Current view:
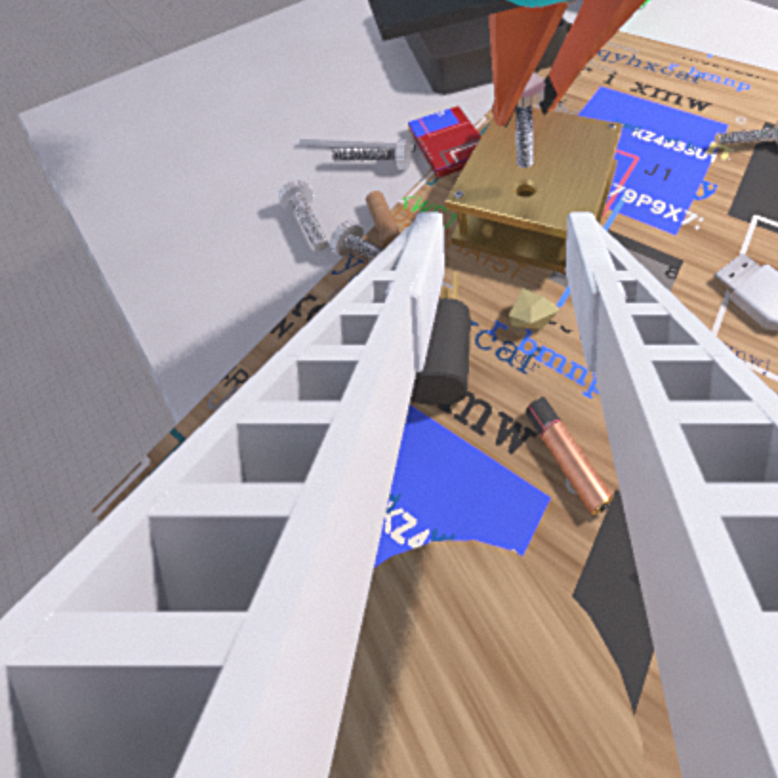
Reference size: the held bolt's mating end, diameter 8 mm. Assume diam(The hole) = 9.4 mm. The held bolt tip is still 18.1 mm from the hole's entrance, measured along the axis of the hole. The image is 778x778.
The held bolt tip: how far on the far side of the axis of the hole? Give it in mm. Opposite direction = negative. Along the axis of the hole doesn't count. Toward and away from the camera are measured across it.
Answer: 0
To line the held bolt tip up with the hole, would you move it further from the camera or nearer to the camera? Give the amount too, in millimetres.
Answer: 0 mm
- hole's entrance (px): [525, 188]
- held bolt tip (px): [524, 162]
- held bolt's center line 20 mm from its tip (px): [524, 131]
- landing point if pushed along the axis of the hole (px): [525, 188]
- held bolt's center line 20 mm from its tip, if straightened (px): [524, 131]
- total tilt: 0 deg
